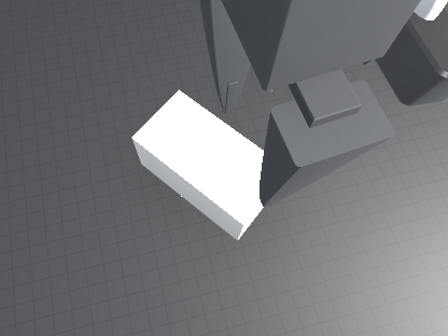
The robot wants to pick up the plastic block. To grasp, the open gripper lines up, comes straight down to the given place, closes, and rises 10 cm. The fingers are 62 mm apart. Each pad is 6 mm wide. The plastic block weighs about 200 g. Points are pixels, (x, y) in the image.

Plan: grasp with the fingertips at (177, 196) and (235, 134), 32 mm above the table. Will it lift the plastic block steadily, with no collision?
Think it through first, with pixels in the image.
Way in: clear.
The fingers overlap it by 17 mm from their tips.
Width at the pads: 48 mm
Once gripped, the pads press on it head-on.
Weight: about 200 g
Center of mass: (208, 166), 3 mm horizontally from the middle of where it's gripped
The pads can hold that.
Answer: Yes
